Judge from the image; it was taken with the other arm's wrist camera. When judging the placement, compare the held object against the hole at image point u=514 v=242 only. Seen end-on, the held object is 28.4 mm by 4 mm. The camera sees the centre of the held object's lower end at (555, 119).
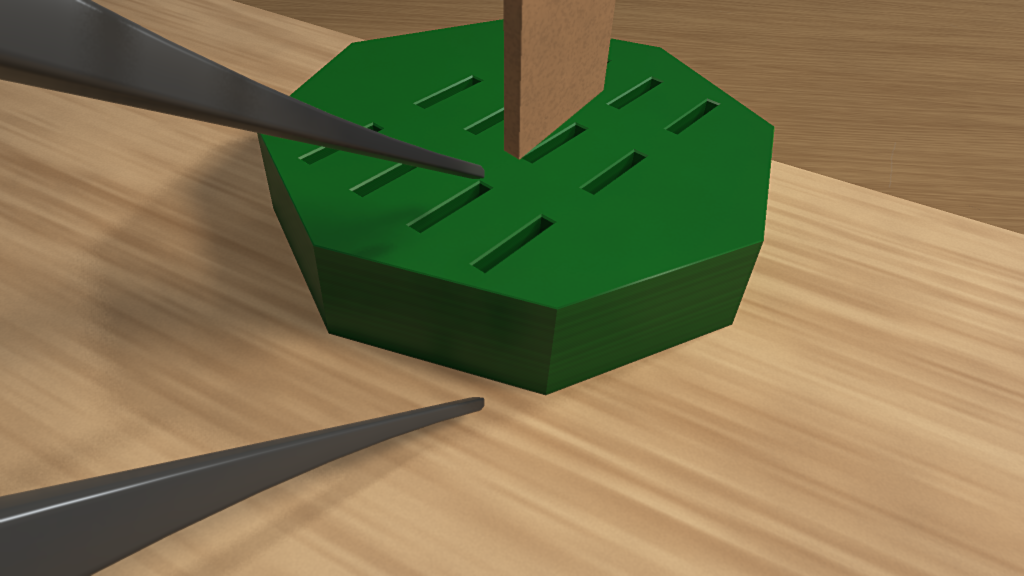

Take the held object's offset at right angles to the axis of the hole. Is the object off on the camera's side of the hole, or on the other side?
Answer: the camera's side

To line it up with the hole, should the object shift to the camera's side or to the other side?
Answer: the other side

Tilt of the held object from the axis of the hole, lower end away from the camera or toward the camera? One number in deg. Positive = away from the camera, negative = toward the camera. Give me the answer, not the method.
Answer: 11.7

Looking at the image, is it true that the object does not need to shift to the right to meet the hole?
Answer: Yes

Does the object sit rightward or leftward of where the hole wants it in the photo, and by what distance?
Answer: Rightward, 7.1 mm

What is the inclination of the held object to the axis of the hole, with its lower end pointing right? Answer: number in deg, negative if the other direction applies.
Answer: 1.8

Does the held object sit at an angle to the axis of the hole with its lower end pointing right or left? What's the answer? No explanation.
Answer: right

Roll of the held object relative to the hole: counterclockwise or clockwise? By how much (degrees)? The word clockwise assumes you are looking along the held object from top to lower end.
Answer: 0.0°
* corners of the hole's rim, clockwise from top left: (472, 263), (541, 215), (554, 221), (484, 271)
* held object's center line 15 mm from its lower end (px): (559, 59)
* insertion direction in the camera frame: [-0.05, 0.73, 0.68]
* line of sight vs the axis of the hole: 50.9°
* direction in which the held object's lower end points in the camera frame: [-0.01, 0.58, 0.81]
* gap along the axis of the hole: 45.3 mm
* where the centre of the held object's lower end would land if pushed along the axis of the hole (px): (538, 279)
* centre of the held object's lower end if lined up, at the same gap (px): (525, 85)
